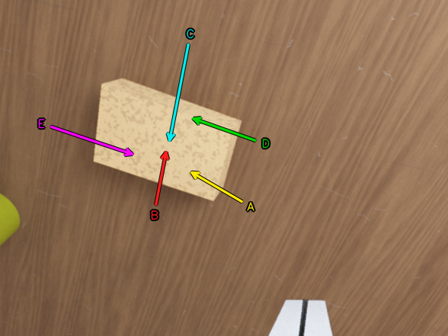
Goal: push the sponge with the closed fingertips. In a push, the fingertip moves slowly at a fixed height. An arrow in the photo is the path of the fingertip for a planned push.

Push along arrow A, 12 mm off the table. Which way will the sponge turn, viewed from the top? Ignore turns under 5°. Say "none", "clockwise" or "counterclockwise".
clockwise
